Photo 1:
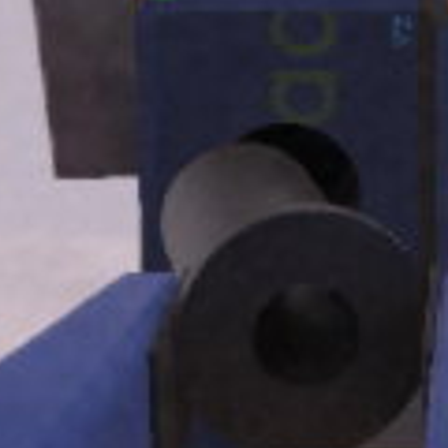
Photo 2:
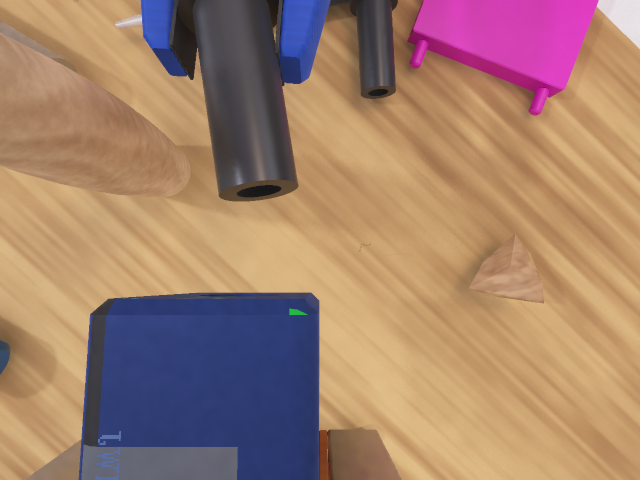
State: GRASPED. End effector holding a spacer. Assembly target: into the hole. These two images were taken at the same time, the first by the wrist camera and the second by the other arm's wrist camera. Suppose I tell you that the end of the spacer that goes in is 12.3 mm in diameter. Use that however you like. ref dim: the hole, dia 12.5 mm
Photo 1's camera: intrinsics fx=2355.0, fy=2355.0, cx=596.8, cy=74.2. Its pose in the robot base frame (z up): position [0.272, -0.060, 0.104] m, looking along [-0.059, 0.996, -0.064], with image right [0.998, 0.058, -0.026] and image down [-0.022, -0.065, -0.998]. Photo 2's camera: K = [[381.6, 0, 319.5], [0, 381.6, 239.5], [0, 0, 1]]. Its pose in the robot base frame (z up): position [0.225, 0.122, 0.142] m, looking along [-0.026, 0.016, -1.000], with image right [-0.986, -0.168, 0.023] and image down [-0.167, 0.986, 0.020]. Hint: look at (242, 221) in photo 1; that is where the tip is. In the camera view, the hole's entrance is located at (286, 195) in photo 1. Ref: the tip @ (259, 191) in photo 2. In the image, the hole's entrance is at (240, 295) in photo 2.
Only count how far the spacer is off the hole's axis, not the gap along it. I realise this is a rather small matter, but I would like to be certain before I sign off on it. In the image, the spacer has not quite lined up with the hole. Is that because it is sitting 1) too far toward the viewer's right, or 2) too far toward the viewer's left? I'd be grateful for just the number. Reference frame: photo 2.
1

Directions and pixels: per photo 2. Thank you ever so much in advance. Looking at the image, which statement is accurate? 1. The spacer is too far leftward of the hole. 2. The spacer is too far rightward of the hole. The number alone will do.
2

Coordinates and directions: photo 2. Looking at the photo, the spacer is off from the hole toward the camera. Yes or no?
Yes

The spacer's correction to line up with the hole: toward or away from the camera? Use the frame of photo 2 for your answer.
Away

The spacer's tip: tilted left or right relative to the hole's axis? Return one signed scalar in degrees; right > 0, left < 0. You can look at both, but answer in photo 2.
+9

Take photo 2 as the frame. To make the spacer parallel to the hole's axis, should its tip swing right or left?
left
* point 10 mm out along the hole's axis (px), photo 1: (283, 226)
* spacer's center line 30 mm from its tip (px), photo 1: (302, 328)
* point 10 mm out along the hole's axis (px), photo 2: (241, 231)
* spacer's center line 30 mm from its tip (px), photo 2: (231, 11)
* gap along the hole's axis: 15.9 mm
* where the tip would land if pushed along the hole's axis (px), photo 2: (257, 295)
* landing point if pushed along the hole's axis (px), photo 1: (249, 172)

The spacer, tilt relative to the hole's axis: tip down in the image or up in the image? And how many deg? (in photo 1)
down, 1 degree
